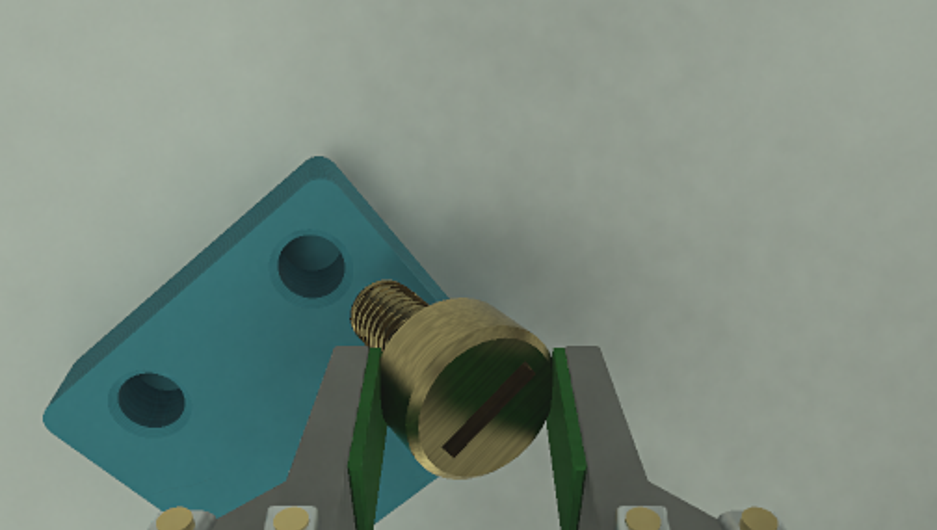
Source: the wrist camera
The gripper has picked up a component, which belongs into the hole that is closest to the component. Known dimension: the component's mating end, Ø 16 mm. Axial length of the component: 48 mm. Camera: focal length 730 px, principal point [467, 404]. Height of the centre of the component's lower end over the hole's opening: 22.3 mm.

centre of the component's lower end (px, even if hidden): [382, 312]
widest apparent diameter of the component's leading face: 65 px
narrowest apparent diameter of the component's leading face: 56 px

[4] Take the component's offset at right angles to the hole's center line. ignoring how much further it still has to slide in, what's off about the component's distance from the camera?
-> it's too far

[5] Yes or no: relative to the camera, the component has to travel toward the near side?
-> Yes
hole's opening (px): [311, 270]
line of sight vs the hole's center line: 19°
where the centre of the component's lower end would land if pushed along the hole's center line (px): [374, 278]
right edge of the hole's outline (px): [345, 266]

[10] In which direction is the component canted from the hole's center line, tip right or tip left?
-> left

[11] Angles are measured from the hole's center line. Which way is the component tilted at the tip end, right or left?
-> Left

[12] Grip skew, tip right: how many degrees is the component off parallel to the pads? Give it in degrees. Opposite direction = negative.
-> -28
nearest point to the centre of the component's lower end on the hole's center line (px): [312, 303]
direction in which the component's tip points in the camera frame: [-0.48, -0.45, 0.75]
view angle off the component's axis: 31°
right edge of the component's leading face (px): [411, 304]

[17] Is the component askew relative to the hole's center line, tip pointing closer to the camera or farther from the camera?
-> closer

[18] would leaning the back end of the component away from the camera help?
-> no

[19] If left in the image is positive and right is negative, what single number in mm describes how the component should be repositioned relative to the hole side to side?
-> +14.9 mm
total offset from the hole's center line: 15.4 mm
